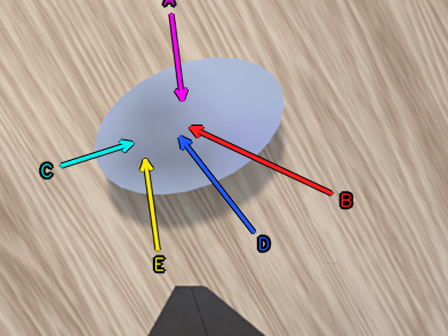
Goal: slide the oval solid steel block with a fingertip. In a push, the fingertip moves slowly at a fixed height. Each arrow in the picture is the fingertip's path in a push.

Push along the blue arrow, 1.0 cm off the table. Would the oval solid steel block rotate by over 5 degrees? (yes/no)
yes
